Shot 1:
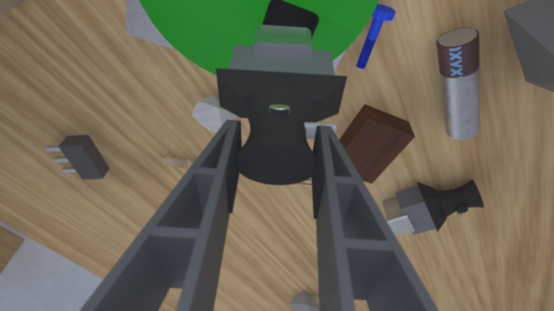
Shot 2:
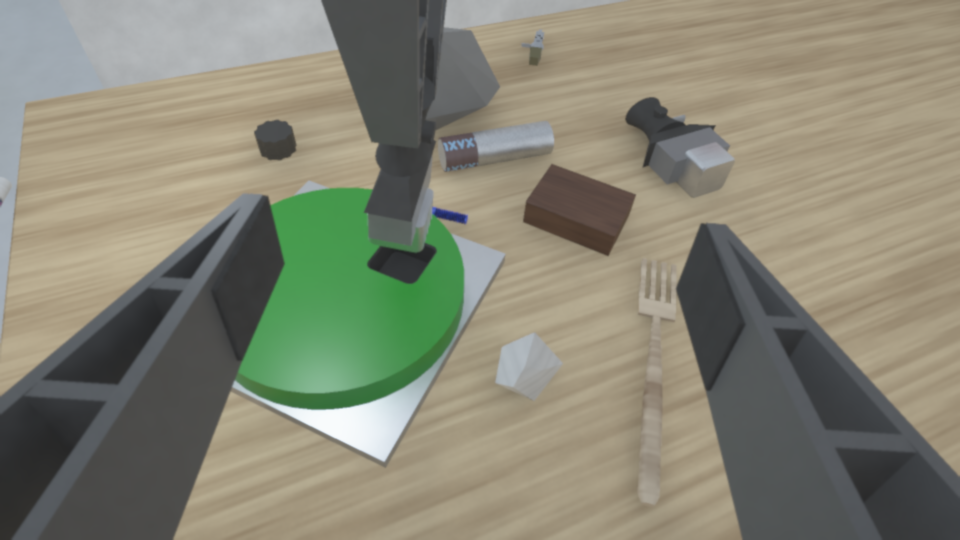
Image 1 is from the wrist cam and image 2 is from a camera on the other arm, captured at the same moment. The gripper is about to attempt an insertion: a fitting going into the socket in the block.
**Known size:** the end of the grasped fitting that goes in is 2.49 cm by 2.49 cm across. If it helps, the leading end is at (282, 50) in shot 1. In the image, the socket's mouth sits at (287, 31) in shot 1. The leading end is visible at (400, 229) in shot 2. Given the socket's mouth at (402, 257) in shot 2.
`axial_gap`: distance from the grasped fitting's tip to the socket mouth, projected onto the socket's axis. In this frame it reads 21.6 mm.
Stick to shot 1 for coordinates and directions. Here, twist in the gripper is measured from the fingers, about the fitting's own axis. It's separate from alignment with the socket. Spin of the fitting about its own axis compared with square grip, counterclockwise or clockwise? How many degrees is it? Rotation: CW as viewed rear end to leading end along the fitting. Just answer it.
0.0°
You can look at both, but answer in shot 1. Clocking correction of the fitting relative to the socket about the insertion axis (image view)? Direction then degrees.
CW 16.6 deg
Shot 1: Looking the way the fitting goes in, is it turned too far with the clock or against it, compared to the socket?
Against it
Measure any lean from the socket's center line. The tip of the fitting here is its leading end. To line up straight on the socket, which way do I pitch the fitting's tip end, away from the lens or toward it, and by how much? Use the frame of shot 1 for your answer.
Away from the lens, 4.7°
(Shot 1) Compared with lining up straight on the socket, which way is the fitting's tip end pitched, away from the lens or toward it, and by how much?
Toward the lens, 4.7°
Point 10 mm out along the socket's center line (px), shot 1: (286, 38)
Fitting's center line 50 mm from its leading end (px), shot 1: (278, 118)
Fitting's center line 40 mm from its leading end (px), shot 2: (402, 162)
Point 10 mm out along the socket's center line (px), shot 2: (401, 243)
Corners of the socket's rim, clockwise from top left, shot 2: (393, 231), (437, 248), (412, 284), (366, 265)
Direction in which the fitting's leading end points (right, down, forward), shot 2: [-0.13, 0.63, 0.76]
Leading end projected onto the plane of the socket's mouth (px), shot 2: (403, 260)
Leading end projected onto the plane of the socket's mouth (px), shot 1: (283, 32)
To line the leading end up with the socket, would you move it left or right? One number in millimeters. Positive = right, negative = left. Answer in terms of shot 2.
-0.2
